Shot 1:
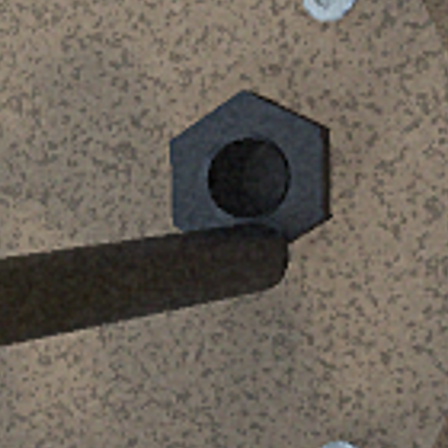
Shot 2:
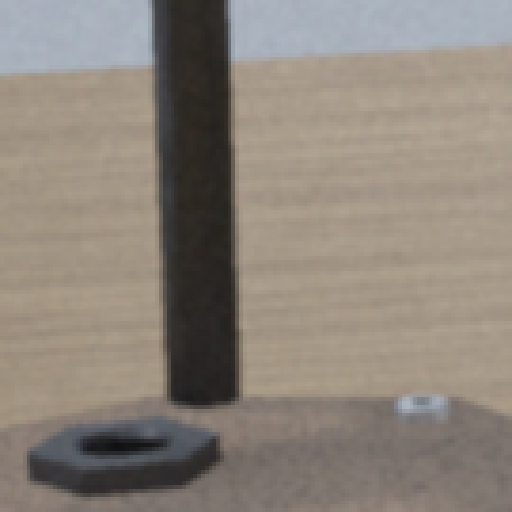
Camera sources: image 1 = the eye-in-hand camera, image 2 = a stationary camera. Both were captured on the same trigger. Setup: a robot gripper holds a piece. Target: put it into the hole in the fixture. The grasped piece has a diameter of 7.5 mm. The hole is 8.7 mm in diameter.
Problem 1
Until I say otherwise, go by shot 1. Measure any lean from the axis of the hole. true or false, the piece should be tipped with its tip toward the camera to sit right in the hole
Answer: false
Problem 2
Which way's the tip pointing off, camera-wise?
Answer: Toward the camera.
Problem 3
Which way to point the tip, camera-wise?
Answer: Away from the camera.
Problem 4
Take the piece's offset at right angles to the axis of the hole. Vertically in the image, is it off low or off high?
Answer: Low
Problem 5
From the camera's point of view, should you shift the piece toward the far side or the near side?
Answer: The far side
